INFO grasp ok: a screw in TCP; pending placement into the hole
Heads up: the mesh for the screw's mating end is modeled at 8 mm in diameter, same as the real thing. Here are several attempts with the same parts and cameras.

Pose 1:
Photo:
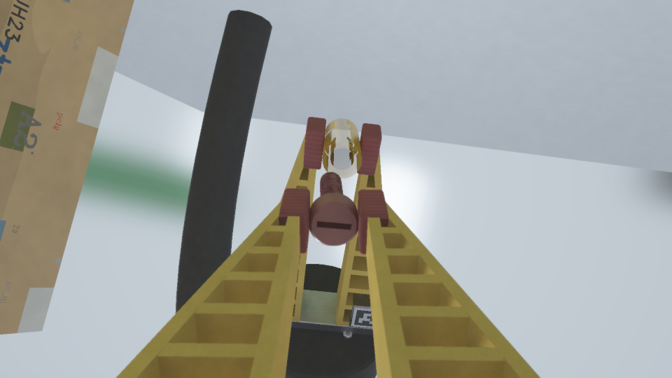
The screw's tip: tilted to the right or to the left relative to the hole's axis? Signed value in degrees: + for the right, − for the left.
-3
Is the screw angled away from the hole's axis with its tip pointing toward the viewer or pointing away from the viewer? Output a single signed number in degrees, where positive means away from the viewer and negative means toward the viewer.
0
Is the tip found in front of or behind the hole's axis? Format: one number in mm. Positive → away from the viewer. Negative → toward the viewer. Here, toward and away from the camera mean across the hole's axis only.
0
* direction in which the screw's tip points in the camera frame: [-0.04, -0.40, 0.91]

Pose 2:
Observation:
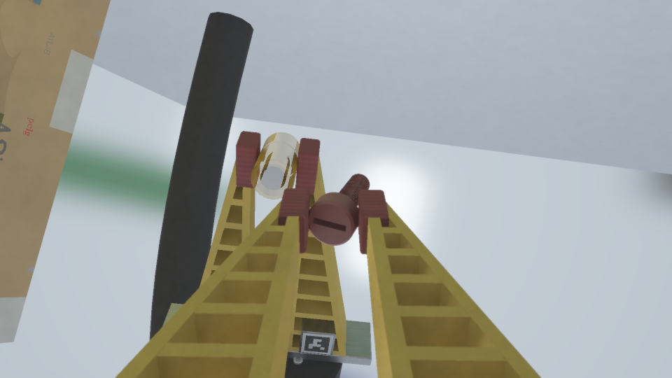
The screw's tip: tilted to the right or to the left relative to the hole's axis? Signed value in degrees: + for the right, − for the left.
18
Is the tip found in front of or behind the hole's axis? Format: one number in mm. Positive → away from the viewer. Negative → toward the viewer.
-4
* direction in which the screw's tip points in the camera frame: [0.31, -0.37, 0.87]
